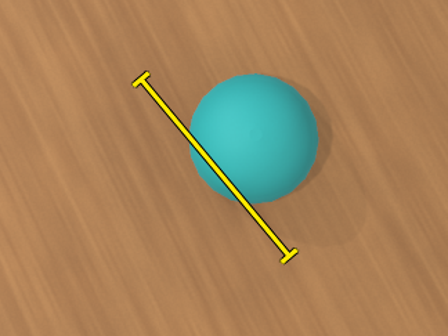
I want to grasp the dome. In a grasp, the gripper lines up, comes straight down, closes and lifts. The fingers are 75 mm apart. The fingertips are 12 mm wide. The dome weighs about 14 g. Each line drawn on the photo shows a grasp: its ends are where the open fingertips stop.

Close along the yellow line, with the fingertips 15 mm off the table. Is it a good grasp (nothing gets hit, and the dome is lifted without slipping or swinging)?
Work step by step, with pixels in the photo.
Open fingertips: (141, 79) and (289, 256)
Way in: clear.
The fingers overlap it by 5 mm from their tips.
They meet a corner or a slope.
That's too steep for friction to hold.
Answer: No.
